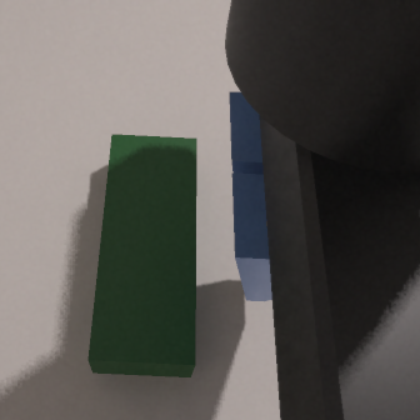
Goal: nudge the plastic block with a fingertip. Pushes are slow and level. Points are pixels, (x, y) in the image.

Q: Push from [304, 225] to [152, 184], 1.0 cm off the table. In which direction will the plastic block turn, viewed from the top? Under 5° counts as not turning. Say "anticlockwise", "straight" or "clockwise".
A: anticlockwise
